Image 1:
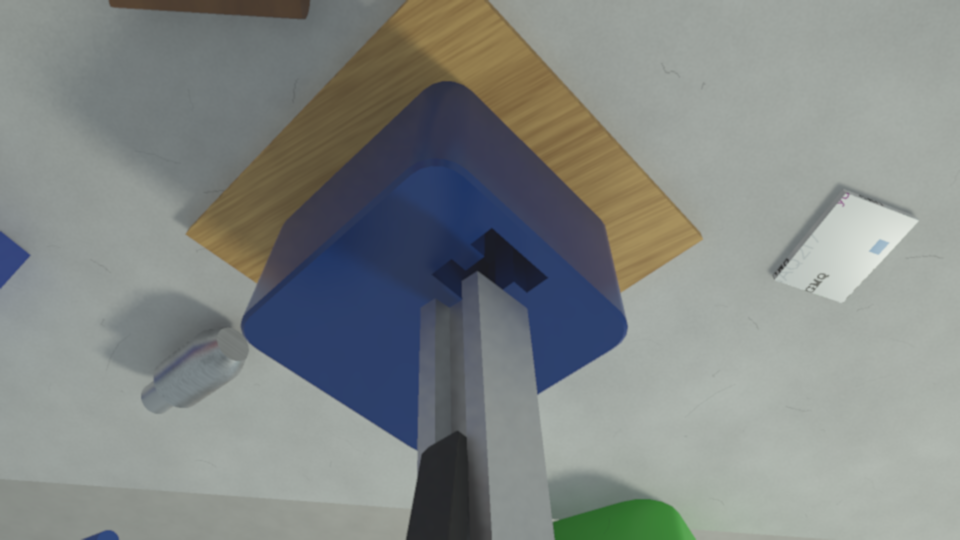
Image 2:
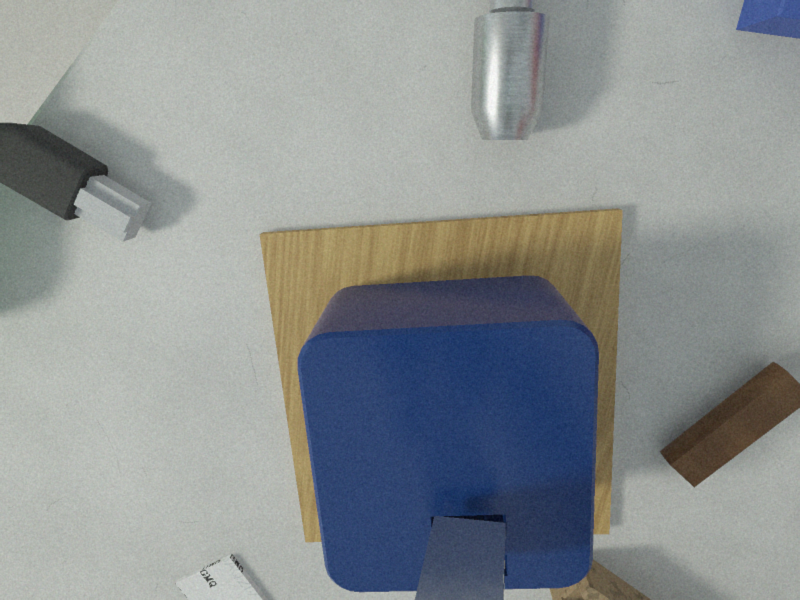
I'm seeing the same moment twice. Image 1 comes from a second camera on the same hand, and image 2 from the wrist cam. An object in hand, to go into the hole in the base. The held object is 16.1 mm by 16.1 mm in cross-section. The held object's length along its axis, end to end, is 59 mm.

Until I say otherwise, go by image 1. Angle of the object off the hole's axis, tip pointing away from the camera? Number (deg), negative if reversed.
-9
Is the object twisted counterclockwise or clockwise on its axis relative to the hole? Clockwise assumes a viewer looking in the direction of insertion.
clockwise
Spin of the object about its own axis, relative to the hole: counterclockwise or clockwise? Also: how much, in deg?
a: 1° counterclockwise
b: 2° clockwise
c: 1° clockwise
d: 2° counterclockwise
b
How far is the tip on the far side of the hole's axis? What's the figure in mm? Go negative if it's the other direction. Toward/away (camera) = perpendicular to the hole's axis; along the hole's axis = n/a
3
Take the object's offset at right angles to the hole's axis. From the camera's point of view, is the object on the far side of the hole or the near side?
The far side
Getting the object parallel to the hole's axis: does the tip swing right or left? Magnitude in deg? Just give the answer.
right, 4°
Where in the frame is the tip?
(474, 306)
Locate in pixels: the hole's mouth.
(489, 276)
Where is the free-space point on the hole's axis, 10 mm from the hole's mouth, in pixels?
(489, 306)
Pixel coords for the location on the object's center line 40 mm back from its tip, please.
(482, 480)
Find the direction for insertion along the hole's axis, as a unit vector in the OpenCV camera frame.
[0.02, -0.61, 0.79]
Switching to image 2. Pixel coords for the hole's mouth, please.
(469, 546)
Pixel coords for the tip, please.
(469, 548)
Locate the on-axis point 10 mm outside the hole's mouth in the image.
(472, 578)
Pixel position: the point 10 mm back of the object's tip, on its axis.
(465, 579)
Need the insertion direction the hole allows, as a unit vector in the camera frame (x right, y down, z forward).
[0.05, -0.29, 0.96]
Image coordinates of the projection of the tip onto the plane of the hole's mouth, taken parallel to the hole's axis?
(467, 530)
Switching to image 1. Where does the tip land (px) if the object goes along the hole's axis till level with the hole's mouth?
(474, 288)
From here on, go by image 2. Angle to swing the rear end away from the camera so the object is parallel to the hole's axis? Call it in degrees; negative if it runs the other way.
4
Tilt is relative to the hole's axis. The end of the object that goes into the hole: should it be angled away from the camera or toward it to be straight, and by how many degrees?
Toward the camera, 4°
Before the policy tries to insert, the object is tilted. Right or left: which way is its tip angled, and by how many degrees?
Right, 8 degrees
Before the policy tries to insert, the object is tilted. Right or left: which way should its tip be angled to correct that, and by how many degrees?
Left, 8 degrees
